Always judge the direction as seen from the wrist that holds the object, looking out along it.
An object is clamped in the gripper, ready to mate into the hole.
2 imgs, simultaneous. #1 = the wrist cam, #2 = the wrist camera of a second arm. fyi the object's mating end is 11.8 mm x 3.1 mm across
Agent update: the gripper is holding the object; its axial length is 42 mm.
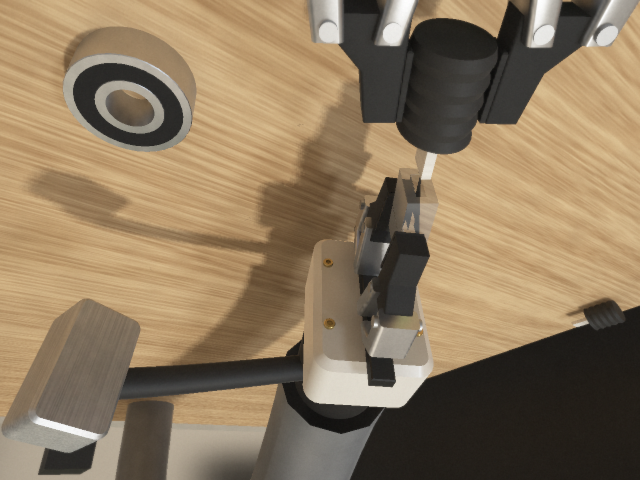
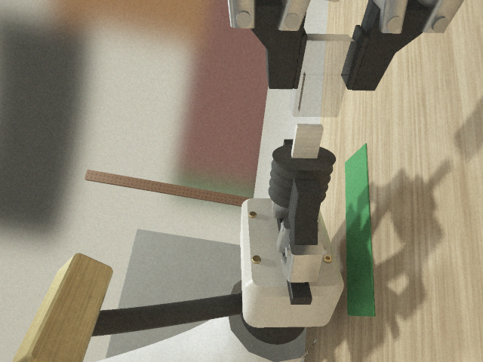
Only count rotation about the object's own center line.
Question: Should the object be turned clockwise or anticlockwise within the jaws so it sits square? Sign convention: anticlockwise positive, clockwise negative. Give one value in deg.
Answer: 0
